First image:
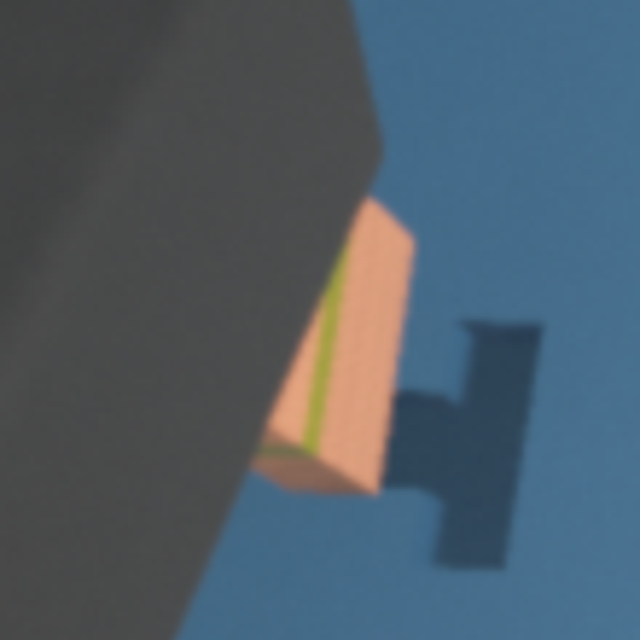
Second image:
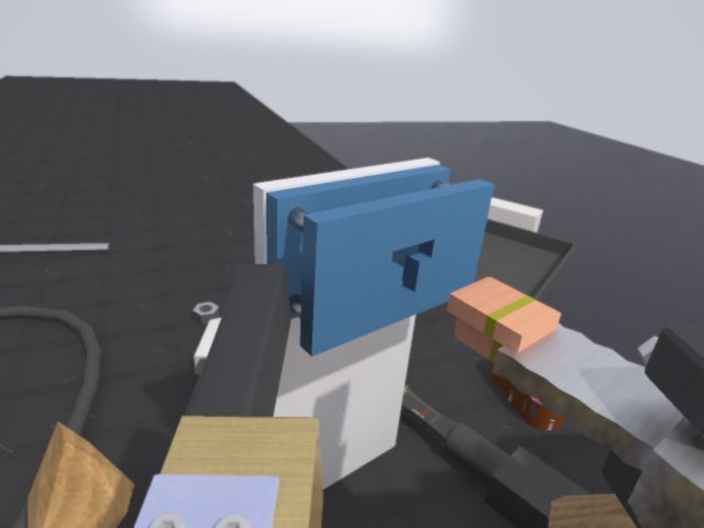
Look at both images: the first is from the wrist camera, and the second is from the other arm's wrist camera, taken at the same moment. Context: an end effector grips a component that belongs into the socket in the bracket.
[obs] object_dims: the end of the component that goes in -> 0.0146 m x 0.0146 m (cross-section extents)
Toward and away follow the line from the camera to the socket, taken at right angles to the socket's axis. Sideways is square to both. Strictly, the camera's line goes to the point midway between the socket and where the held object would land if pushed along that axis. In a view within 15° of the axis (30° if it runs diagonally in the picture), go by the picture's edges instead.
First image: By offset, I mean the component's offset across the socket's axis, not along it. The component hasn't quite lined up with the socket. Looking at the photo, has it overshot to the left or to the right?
It has overshot to the left.
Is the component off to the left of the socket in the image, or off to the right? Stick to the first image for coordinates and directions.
It's off to the left.
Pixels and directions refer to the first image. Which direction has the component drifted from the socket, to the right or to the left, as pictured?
It has drifted to the left.
